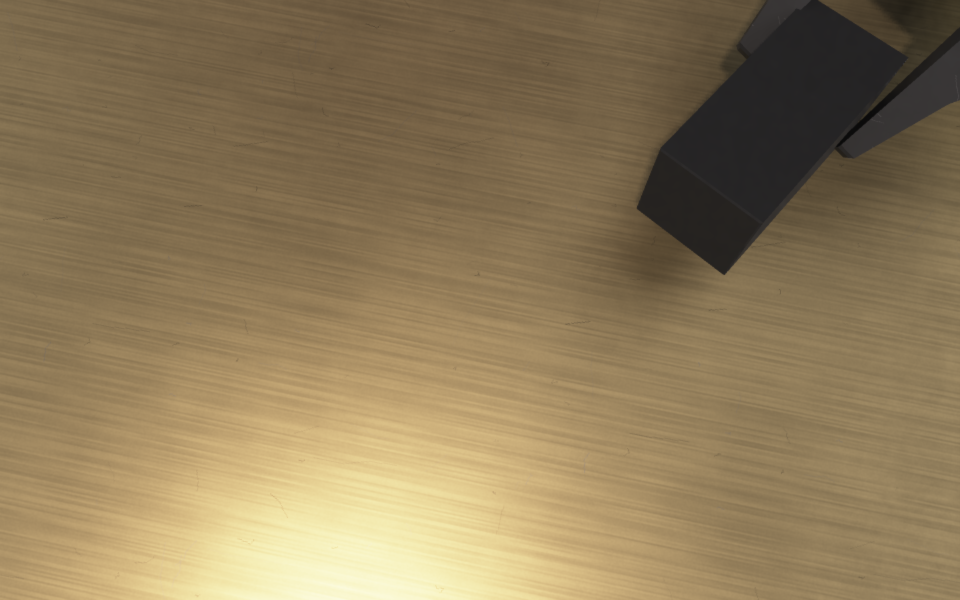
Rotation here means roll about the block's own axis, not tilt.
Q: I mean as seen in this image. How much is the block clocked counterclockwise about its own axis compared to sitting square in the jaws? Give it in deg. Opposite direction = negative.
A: 16
